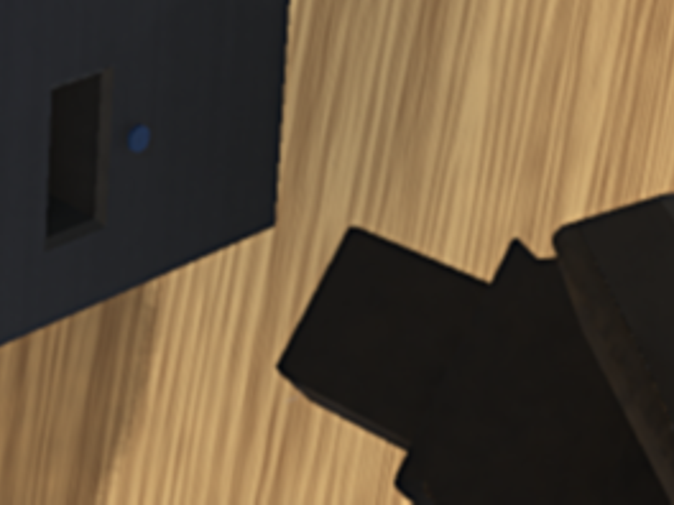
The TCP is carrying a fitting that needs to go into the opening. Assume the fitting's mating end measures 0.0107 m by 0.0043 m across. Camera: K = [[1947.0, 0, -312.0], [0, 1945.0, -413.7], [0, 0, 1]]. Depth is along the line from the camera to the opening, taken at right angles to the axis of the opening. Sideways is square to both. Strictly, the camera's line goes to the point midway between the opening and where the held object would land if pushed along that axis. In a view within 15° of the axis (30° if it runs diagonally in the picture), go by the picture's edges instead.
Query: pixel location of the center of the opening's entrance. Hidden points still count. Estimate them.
(79, 158)
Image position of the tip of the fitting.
(326, 309)
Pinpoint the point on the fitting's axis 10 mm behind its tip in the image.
(462, 374)
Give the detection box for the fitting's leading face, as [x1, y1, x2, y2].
[274, 226, 376, 394]
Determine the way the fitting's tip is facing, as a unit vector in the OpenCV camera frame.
[-0.55, -0.09, 0.83]
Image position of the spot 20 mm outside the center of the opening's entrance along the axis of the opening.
(307, 277)
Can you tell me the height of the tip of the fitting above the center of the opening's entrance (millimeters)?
20.5 mm
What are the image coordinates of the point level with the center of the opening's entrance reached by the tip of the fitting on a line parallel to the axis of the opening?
(91, 184)
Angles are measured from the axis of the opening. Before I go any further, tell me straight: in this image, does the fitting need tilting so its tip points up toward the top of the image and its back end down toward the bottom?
Yes
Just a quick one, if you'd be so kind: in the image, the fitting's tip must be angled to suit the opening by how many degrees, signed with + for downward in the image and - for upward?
-2.4°
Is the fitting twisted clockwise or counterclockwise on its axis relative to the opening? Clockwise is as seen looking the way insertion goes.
clockwise
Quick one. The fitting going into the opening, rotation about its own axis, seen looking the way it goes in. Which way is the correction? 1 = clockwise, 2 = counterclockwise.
2
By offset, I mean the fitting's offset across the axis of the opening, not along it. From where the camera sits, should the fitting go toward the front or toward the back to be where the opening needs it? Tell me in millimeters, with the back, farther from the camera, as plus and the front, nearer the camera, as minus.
-2.6 mm
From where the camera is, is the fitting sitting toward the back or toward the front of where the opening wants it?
back
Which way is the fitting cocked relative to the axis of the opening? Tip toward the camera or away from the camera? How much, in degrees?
away, 3.2°
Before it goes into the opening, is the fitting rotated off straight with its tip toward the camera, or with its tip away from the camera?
It's rotated with its tip away from the camera.
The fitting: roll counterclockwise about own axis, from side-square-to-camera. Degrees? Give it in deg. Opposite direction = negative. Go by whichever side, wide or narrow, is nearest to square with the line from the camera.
-11.3
